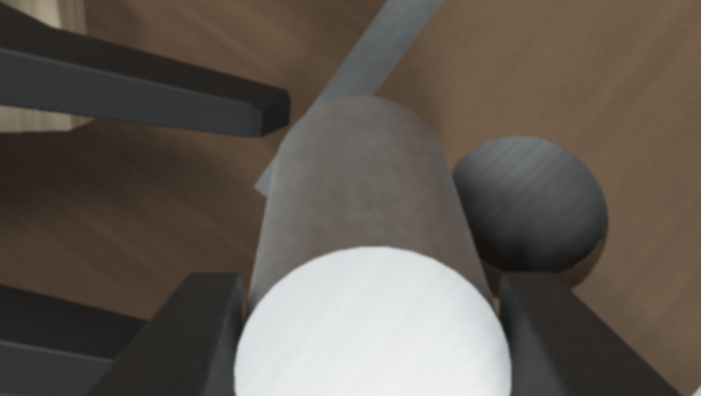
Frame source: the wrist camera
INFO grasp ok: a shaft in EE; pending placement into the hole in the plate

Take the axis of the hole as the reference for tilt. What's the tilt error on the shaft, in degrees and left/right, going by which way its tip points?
13° left
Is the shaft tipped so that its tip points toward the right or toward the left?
Its tip points toward the left.
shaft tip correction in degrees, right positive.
13
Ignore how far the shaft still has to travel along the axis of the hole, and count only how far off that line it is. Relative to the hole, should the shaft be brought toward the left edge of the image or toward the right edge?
It should be brought toward the right edge.
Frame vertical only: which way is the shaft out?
Toward the top
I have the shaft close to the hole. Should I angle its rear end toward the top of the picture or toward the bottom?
Top
